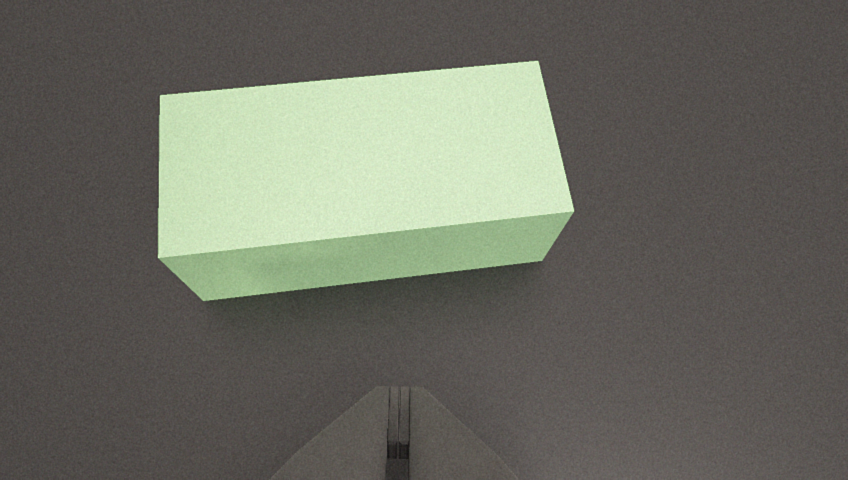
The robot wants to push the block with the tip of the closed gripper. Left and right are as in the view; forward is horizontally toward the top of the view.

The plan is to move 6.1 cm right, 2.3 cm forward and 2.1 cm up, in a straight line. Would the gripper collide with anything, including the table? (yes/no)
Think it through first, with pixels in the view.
Path of the gripper's tip: [399, 393] to [717, 259]
Height above the table: 2.8 cm to 4.9 cm
Nothing is in the way.
Answer: no

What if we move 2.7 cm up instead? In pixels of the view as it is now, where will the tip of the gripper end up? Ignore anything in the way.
[400, 371]
